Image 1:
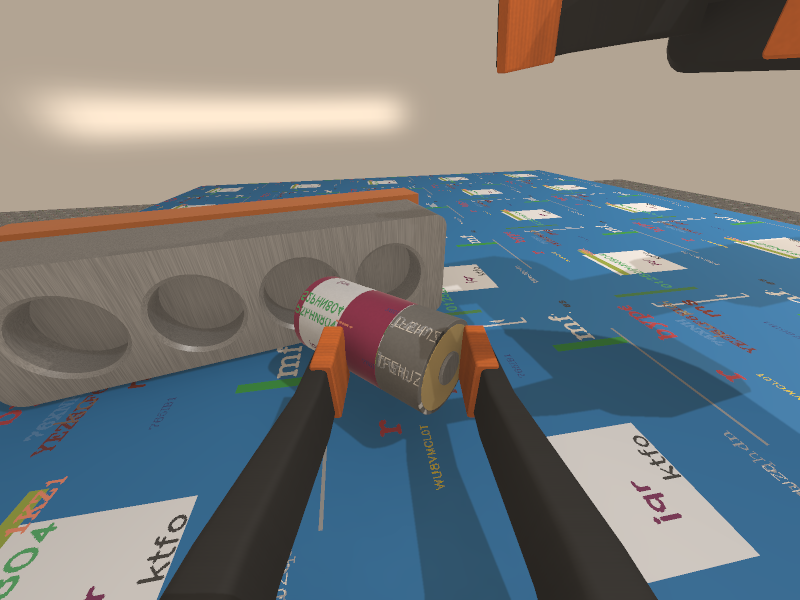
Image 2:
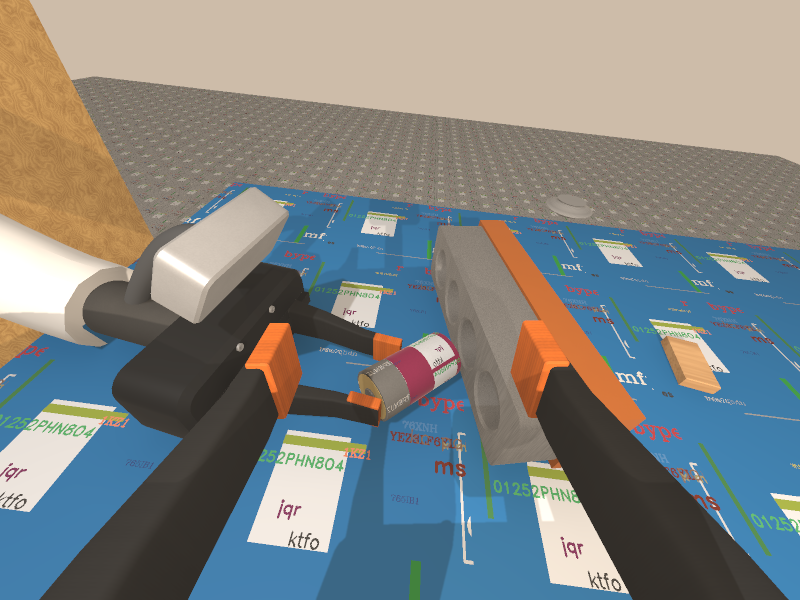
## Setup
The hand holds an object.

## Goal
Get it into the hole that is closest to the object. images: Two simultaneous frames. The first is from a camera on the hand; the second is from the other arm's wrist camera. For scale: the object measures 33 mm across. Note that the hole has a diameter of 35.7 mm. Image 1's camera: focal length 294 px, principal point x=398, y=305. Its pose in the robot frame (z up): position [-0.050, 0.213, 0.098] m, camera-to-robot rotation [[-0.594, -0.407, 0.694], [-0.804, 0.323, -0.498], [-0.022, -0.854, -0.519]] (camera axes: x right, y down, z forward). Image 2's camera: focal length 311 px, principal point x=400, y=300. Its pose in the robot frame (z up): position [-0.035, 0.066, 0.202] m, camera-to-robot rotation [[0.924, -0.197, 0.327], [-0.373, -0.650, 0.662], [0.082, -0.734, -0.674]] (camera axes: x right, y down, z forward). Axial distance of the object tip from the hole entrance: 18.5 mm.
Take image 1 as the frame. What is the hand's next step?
Swing the object's back end 31 degrees to the left, pivoting on its tip. Move the object 8 mm to the left and 1 mm nearer to the camera. Then slide it straight in.
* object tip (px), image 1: x=326, y=312
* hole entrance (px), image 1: x=303, y=295
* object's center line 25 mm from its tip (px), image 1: x=367, y=331
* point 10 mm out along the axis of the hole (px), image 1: x=306, y=305
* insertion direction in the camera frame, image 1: [-0.36, -0.48, 0.80]
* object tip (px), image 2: x=443, y=353
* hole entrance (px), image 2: x=466, y=343
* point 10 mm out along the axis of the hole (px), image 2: x=453, y=344
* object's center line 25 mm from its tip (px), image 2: x=416, y=369
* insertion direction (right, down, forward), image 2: [0.99, -0.02, 0.14]
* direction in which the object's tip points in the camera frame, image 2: [0.79, -0.34, 0.51]
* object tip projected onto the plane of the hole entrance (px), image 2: x=468, y=352
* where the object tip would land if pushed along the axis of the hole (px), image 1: x=320, y=293
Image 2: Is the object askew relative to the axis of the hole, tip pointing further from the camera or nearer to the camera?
further
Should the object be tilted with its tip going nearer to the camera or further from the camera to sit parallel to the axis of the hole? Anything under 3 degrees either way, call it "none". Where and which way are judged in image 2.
nearer
